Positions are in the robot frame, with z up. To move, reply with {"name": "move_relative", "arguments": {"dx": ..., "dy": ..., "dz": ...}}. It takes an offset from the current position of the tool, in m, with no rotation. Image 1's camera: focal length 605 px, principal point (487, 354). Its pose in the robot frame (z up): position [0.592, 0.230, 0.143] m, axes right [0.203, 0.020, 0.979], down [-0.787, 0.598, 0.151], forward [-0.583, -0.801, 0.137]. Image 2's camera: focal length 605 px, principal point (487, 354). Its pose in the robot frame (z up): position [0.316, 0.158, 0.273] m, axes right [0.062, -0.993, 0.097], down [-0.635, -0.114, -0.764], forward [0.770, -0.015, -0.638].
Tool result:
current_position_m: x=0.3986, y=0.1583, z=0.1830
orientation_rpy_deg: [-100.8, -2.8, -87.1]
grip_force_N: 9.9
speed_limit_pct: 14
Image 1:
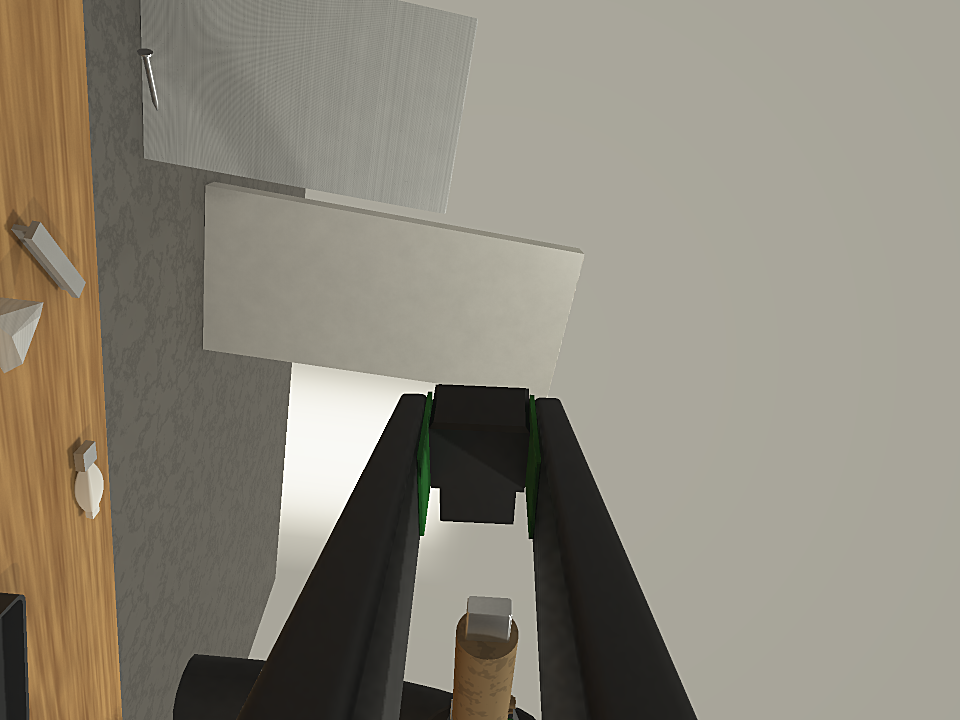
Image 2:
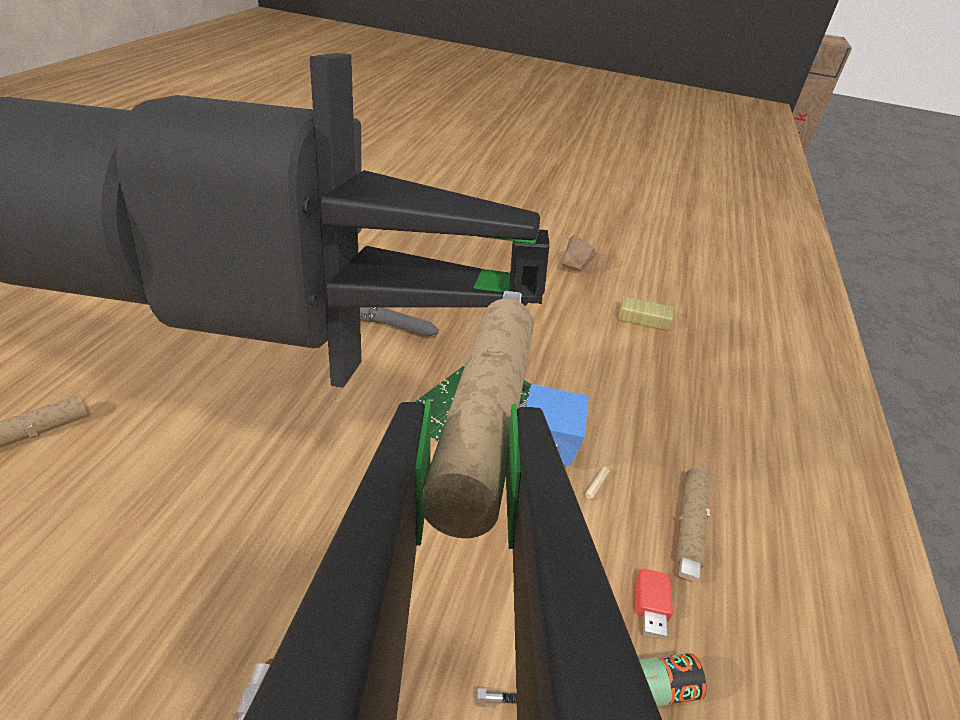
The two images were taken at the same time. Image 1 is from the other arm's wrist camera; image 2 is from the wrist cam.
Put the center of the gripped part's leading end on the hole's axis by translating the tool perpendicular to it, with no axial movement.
{"name": "move_relative", "arguments": {"dx": -0.0006, "dy": -0.0062, "dz": -0.0033}}
